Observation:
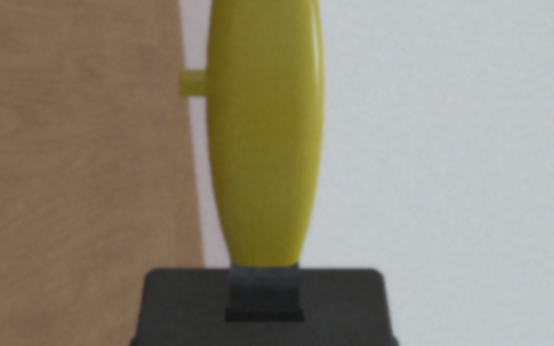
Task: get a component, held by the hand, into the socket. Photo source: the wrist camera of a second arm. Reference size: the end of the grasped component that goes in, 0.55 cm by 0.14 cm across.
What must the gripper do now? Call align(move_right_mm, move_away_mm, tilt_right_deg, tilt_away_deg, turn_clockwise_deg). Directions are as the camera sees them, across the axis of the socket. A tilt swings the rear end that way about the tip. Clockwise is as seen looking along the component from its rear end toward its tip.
align(0.0, 0.0, 0, 0, 0)
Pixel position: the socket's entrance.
(264, 315)
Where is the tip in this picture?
(264, 307)
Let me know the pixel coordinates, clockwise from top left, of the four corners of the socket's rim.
(225, 308), (303, 308), (304, 322), (224, 322)
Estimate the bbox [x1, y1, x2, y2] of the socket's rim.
[224, 308, 304, 322]
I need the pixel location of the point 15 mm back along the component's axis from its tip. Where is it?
(264, 134)
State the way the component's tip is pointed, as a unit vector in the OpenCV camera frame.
[0.00, 0.94, 0.33]
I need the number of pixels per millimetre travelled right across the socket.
12.5
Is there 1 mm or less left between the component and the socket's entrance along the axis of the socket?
yes
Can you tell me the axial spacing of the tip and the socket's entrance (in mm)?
0.7
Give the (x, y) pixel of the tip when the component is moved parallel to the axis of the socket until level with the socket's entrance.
(264, 315)
